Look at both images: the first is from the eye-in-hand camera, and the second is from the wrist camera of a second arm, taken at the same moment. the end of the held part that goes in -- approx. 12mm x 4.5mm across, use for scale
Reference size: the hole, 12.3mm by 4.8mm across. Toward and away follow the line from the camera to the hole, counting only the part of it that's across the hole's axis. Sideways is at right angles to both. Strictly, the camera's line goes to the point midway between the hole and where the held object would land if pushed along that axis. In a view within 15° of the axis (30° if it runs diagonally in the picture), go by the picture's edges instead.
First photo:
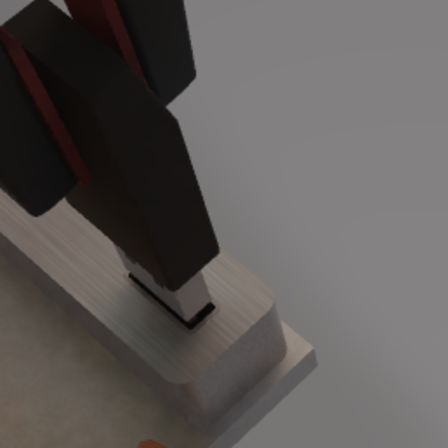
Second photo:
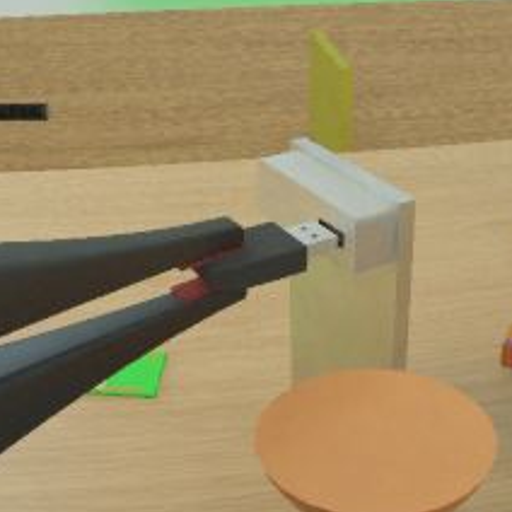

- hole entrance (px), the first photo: (171, 291)
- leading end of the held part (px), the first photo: (168, 283)
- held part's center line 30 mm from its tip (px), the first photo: (97, 120)
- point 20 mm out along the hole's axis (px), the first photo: (129, 194)
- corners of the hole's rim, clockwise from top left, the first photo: (126, 275), (153, 252), (217, 307), (190, 331)
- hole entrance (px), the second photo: (331, 233)
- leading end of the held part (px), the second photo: (326, 234)
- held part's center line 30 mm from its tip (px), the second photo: (232, 261)
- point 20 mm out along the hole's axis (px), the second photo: (270, 250)
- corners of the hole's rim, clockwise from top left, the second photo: (319, 217), (343, 234), (343, 249), (319, 232)
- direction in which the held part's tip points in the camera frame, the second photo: [0.82, -0.14, 0.55]
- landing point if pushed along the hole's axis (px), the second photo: (331, 233)
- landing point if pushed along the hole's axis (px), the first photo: (171, 291)
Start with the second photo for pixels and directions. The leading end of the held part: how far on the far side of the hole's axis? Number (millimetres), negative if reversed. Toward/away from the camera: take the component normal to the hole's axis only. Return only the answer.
0.0
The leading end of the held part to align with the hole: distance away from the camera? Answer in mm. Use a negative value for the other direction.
0.0
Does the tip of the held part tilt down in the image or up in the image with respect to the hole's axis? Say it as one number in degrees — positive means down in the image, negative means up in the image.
0
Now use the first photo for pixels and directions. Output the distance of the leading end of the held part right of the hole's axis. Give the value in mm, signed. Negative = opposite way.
0.0
